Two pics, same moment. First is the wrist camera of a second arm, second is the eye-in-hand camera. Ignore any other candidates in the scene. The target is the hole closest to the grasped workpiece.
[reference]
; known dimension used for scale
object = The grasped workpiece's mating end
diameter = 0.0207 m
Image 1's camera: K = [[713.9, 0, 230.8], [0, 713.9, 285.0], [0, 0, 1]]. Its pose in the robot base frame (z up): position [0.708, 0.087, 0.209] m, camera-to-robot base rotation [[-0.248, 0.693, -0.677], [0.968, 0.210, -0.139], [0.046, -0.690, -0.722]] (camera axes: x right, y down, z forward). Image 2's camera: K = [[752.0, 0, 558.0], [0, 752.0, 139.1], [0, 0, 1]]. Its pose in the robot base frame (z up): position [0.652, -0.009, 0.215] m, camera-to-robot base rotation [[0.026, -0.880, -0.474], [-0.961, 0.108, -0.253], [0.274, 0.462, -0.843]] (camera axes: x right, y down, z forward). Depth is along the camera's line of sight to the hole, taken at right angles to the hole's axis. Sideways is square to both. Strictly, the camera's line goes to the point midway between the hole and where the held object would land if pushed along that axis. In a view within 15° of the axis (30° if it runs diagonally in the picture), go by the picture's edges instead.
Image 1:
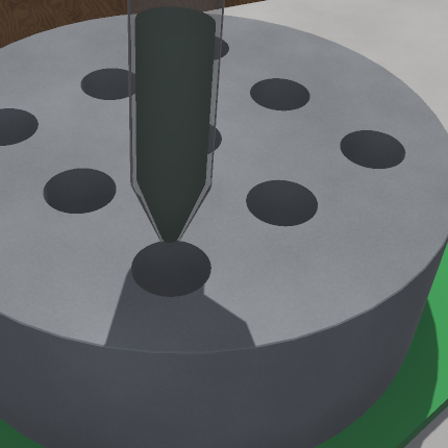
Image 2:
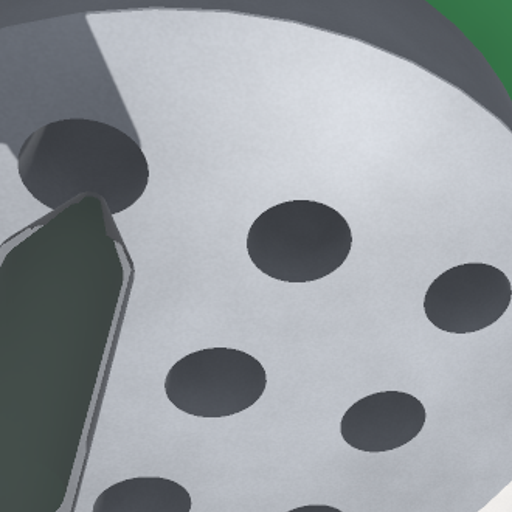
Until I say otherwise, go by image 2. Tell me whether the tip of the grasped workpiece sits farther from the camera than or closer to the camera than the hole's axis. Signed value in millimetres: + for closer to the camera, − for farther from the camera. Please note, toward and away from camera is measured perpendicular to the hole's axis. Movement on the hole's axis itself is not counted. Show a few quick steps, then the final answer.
Image 2: tip at (90, 202), hole at (84, 169)
Image 1: tip at (169, 240), hole at (171, 267)
Let g be the gap along the axis, d the offset away from image 2's camera, and s the offset to the right in image 2
s ≈ 3.2 mm
In image 2 it looks 5.3 mm out along the axis: 0.54 g + 0.84 d - 0.01 s = 5.3
In image 1 it looks -0.3 mm across the axis (right is positive): 0.78 d - 0.62 s = -0.3
Solving: g = 6.5 mm, d = 2.2 mm
So: -2.2
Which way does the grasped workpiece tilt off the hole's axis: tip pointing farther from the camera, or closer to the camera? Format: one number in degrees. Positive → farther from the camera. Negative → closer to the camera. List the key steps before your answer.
Tip at (90, 202)
30 mm back along its center line: (47, 321)
If it were straight, that would be at (41, 306)
The difference has a component of 14.9 px farther from the camera
At about 5.3 px/mm, that's 14.9 / 5.3 = 2.8 mm
Its back end leans asin(2.8 / 30) = 5° that way, so its tip points closer to the camera
So: -5
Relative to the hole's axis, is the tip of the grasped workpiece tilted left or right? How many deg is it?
Left, 3°
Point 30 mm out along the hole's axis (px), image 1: (169, 180)
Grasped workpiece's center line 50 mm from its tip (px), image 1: (174, 62)
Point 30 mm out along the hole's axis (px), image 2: (36, 263)
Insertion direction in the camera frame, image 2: [-0.27, -0.46, 0.84]
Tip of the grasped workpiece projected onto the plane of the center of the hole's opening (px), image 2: (98, 184)
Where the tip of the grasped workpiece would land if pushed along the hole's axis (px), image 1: (170, 257)
